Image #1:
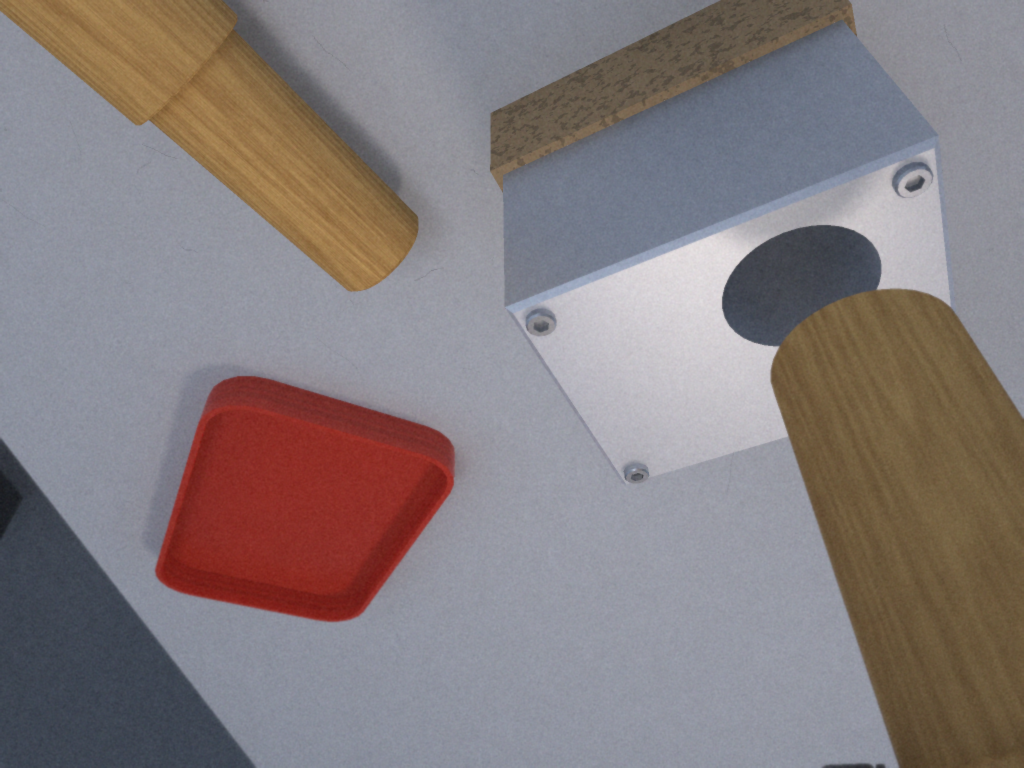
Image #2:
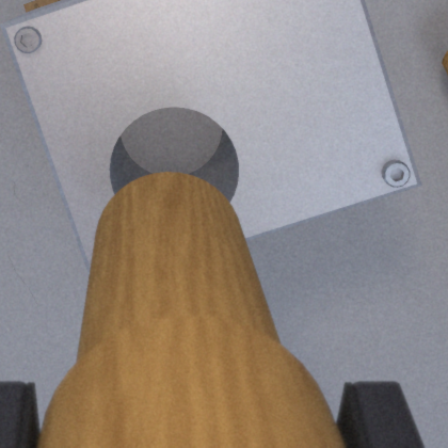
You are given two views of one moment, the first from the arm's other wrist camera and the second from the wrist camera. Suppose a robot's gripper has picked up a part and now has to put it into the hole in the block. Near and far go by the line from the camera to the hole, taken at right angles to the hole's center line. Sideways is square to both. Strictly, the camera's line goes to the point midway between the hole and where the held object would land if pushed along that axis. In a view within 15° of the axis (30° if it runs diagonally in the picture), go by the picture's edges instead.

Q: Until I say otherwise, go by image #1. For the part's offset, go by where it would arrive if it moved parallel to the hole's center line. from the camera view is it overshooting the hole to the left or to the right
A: to the right
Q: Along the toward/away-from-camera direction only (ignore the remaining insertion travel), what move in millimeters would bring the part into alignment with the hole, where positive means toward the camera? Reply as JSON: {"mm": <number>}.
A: {"mm": -6}
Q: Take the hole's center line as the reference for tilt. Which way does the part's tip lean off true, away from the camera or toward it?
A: Away
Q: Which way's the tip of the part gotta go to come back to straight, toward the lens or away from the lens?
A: Toward
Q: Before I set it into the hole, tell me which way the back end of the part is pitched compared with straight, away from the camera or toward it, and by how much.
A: Toward the camera by 2°
